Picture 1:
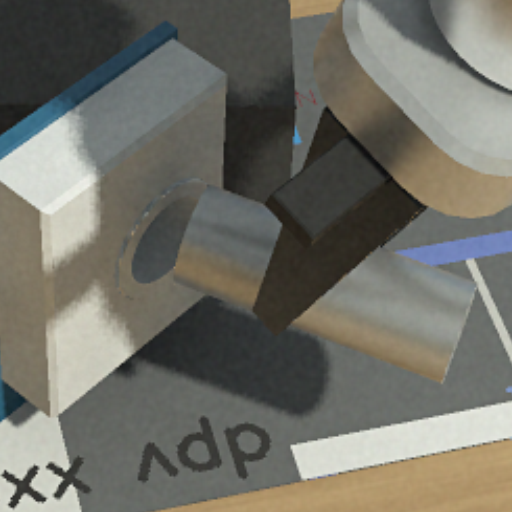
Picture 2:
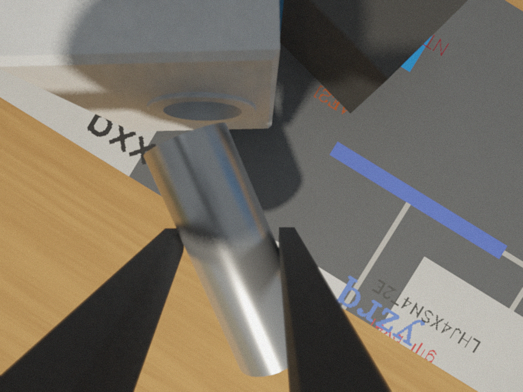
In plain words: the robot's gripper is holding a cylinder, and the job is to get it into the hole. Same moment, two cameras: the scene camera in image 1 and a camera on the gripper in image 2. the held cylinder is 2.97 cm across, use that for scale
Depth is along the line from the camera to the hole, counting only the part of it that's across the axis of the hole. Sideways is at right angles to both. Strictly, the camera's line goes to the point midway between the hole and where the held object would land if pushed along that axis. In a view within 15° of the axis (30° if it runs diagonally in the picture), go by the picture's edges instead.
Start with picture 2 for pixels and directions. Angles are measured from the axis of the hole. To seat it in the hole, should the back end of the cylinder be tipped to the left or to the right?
left
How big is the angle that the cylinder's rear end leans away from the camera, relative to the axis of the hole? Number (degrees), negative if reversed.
0.9
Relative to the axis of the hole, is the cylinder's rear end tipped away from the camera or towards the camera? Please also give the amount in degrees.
away, 0.9°
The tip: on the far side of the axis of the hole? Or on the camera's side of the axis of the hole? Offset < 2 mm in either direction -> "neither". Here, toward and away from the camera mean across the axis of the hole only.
camera's side
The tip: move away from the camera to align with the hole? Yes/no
yes
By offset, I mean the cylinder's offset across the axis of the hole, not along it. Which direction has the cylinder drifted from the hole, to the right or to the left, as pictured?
It has drifted to the left.
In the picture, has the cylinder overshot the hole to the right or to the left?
It has overshot to the left.
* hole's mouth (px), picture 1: [167, 240]
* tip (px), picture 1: [193, 233]
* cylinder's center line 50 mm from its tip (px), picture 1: [357, 294]
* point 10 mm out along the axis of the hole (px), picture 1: [191, 258]
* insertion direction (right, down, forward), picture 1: [-0.74, -0.49, 0.47]
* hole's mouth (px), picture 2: [203, 112]
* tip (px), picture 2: [185, 140]
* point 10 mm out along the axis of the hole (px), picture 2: [203, 137]
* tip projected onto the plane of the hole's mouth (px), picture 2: [185, 100]
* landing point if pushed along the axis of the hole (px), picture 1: [159, 209]
